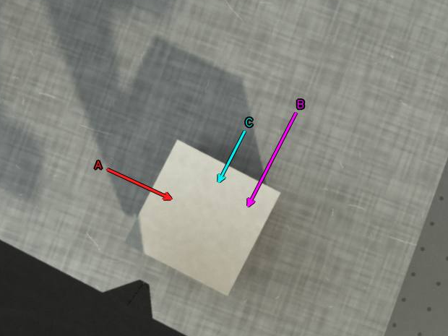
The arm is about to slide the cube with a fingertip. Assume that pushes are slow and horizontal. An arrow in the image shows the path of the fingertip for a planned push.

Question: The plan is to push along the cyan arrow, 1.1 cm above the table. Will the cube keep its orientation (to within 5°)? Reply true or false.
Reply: true
